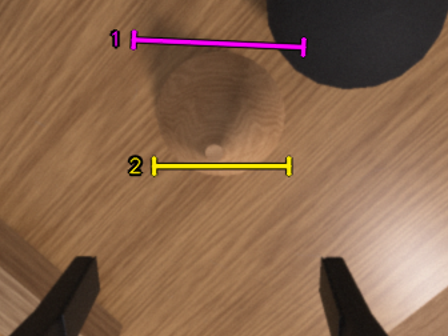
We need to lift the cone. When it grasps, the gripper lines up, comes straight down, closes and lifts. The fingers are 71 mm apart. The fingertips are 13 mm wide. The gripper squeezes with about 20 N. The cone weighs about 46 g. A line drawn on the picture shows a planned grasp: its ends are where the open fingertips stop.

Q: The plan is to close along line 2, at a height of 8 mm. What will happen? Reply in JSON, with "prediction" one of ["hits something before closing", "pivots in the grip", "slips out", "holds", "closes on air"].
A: {"prediction": "slips out"}
